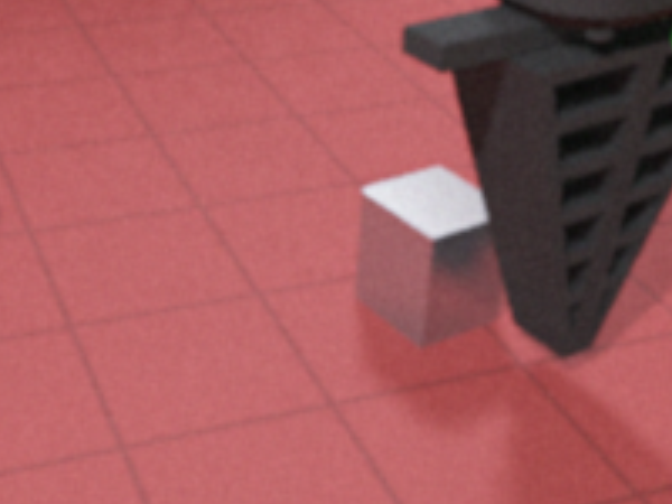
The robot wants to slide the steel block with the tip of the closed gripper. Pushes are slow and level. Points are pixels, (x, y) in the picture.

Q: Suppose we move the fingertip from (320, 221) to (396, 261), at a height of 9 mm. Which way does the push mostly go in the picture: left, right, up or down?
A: right

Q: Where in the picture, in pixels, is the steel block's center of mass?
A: (430, 255)

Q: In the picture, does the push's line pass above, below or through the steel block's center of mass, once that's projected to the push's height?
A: Through it

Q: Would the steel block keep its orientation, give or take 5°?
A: Yes
